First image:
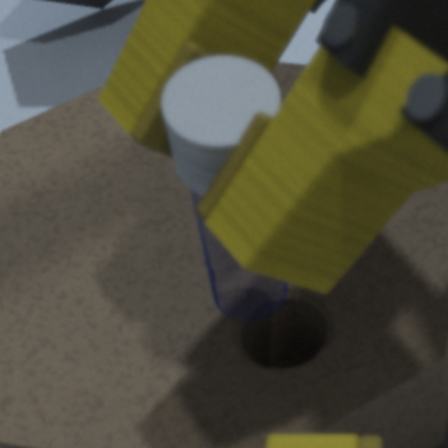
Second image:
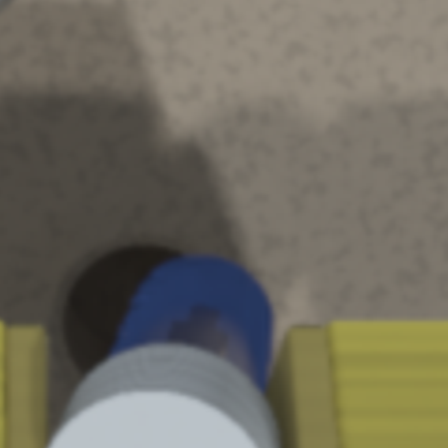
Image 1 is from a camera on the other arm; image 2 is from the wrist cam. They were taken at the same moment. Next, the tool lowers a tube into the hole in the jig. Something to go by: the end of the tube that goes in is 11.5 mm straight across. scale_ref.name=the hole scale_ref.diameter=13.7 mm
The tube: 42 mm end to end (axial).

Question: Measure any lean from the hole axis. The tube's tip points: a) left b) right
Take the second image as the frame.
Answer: b

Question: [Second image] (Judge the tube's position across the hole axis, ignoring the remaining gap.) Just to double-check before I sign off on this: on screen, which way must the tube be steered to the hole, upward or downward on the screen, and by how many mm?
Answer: Downward, 2 mm

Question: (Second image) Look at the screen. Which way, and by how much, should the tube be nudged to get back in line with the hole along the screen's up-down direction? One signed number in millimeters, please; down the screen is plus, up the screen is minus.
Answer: +2 mm

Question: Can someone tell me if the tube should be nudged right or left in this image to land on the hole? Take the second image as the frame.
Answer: It should be nudged left.

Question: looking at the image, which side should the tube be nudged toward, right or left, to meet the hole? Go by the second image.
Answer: left
